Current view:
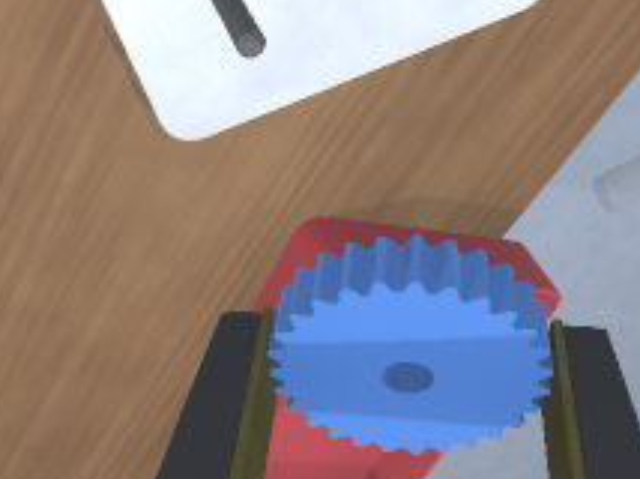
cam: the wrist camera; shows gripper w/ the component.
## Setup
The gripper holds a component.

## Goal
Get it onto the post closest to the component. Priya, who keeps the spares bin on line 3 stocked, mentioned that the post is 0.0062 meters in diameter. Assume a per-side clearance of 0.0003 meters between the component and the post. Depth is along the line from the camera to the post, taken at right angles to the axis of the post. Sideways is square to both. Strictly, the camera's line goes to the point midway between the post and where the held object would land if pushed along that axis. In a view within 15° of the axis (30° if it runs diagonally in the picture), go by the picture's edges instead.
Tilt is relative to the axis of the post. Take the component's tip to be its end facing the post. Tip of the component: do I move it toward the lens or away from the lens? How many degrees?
Toward the lens, 9.5°
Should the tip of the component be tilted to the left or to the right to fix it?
The tip should be tilted to the left.
